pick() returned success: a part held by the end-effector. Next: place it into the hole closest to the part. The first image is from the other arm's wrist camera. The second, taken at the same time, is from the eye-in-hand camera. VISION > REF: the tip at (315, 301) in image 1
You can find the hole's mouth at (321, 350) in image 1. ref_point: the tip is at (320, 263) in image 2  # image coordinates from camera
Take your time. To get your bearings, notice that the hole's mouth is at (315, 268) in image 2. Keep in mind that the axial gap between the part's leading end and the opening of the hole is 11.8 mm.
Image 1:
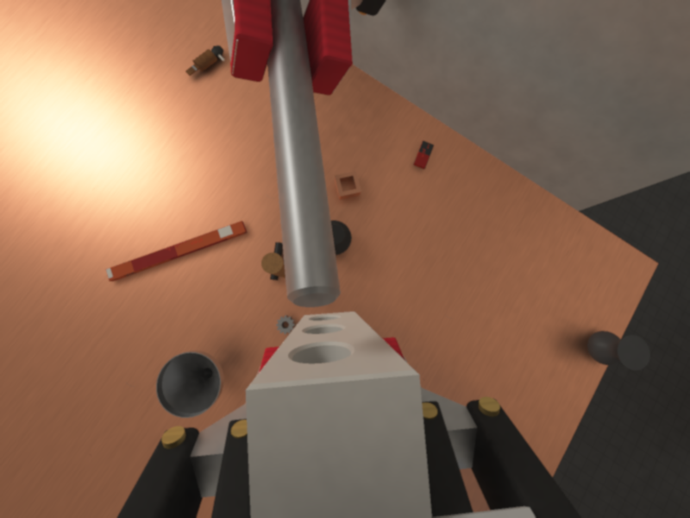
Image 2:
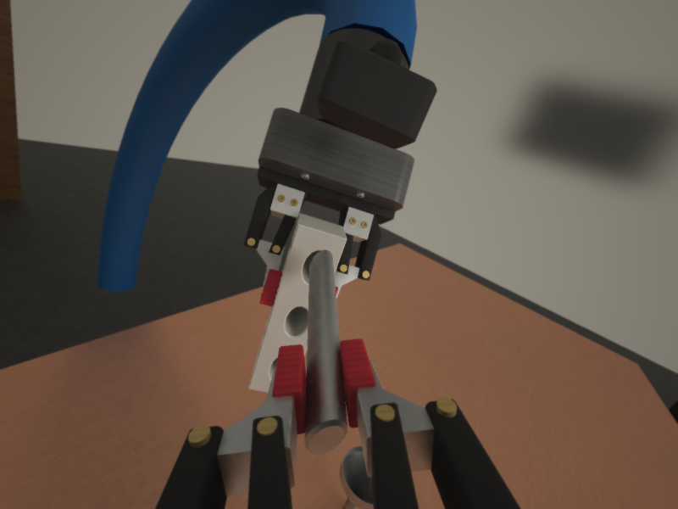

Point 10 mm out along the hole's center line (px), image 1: (319, 306)
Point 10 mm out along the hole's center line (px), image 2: (315, 275)
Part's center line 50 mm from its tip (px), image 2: (323, 339)
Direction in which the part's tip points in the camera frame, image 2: [-0.07, -0.55, 0.83]
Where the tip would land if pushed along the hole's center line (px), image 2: (320, 255)
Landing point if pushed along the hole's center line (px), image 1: (318, 359)
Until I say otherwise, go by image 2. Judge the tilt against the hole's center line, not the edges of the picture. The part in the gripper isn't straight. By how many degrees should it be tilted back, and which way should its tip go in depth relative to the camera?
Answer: 13°, tip away from the camera
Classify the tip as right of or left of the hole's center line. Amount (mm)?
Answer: Right, 3 mm
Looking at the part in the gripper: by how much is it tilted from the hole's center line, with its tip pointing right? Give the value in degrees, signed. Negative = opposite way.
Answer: 1
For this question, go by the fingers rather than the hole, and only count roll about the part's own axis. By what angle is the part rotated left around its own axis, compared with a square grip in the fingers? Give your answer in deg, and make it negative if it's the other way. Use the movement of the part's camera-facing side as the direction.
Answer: -23
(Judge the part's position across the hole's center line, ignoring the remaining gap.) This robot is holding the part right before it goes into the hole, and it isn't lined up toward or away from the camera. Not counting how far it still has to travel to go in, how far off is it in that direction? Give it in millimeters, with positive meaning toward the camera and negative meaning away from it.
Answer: +8 mm
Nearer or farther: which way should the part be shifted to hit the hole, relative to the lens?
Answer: Farther
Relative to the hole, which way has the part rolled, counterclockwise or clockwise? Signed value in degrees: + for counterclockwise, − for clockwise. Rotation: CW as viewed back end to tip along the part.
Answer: -3
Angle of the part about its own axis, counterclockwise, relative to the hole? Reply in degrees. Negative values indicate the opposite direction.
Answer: -3
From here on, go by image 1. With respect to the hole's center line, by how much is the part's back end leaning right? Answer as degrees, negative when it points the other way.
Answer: -3
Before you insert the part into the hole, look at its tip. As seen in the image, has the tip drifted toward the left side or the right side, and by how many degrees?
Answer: The right side, 3 degrees
